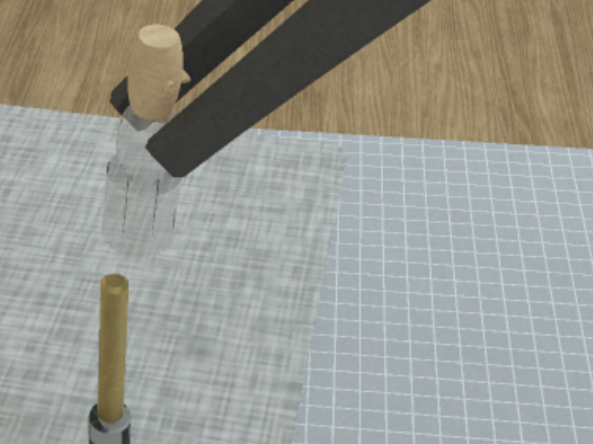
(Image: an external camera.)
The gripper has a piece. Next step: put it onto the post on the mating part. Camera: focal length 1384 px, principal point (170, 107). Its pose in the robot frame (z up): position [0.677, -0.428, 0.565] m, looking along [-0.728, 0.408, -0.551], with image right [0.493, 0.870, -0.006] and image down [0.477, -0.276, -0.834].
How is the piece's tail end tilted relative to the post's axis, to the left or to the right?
Right

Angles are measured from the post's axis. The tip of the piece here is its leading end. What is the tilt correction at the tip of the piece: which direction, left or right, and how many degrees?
Right, 3°

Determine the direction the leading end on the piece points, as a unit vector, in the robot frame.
[-0.11, -0.05, -0.99]

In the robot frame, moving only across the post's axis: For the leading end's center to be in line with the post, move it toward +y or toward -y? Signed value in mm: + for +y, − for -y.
-6.0

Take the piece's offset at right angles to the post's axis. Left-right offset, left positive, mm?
-5.2 mm

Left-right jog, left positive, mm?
5.2 mm

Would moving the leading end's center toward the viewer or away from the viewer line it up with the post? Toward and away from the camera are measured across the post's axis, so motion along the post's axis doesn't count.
Toward

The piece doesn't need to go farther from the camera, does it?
No, it doesn't.

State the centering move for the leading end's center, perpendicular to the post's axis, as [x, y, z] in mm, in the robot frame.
[0.0, -6.0, 0.0]

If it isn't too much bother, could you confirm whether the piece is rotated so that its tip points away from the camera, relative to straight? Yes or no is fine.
No

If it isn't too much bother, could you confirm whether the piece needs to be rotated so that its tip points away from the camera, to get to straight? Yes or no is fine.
Yes

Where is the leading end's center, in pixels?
(137, 232)

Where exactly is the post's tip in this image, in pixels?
(114, 280)

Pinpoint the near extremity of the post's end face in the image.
(114, 287)

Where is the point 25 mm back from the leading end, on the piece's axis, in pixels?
(146, 153)

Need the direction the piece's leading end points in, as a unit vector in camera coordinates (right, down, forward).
[-0.09, 0.79, 0.60]

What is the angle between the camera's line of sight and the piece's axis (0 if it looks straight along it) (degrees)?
48

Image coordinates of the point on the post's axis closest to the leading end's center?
(116, 240)

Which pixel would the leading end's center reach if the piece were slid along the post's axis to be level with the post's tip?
(135, 272)

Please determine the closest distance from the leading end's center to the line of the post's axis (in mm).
6.0
